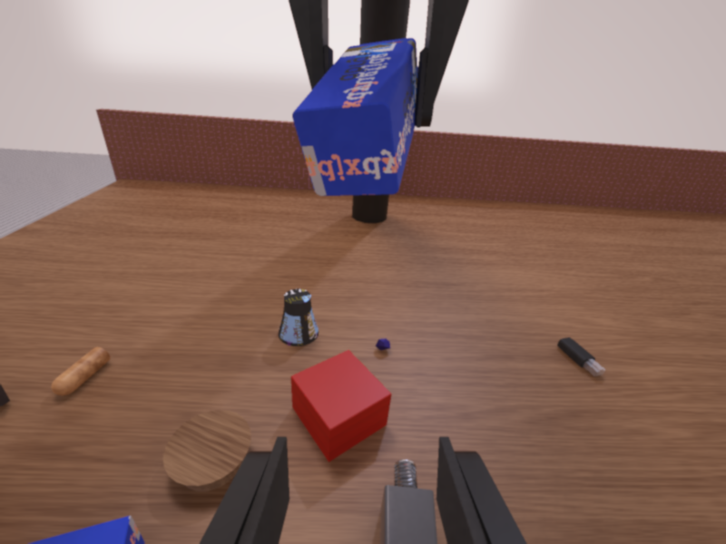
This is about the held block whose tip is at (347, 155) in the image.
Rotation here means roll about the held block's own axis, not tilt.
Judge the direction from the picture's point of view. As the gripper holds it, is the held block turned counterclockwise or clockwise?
counterclockwise
